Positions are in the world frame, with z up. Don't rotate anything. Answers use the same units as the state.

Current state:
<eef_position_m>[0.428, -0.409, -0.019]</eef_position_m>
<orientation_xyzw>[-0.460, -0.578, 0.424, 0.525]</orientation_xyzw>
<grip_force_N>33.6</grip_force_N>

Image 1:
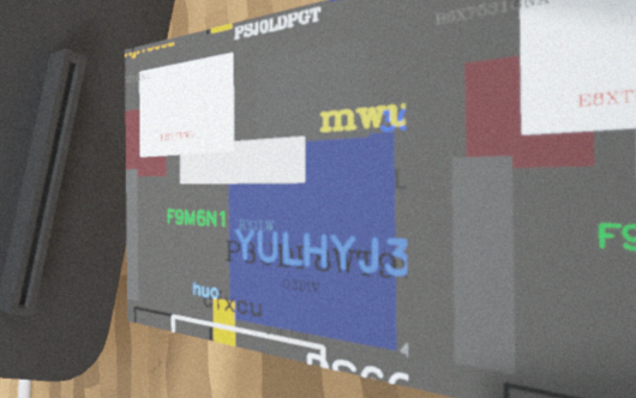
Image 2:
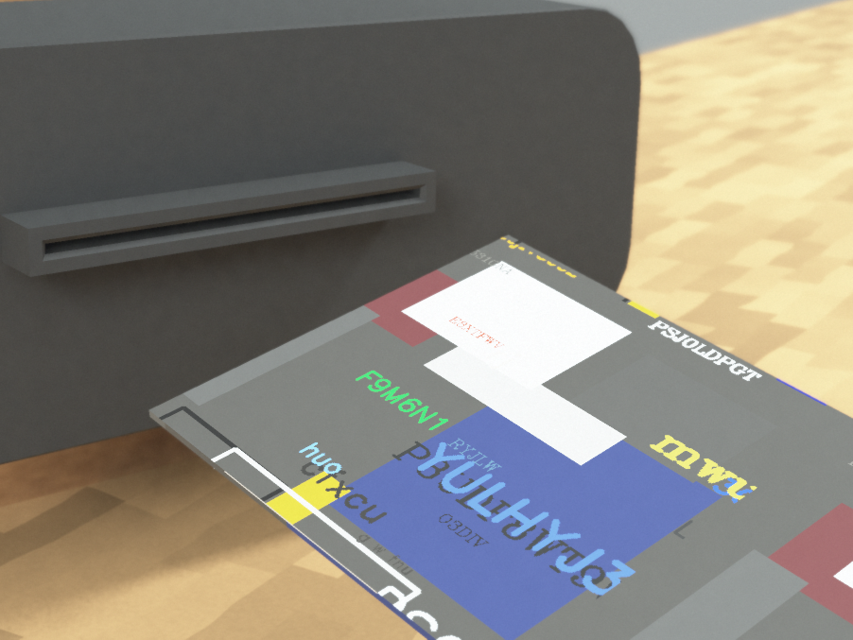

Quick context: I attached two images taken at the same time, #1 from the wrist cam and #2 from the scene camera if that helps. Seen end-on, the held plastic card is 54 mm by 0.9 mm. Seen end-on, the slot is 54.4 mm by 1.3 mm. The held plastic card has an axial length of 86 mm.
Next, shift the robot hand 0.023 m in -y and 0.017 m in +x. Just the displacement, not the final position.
[0.017, -0.023, 0.000]
